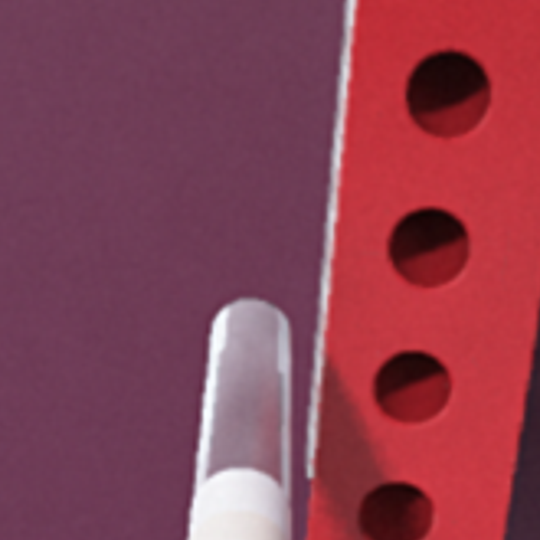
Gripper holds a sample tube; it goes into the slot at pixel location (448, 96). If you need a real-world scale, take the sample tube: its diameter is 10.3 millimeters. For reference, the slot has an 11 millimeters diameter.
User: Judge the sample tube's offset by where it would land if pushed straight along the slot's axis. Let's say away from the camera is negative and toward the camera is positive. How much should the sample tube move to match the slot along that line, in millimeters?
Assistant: +27.2 mm
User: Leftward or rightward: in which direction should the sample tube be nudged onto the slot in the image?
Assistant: Rightward
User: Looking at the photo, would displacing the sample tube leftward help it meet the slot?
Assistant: No
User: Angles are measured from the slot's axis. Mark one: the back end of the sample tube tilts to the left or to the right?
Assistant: right
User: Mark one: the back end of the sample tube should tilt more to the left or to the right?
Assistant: left
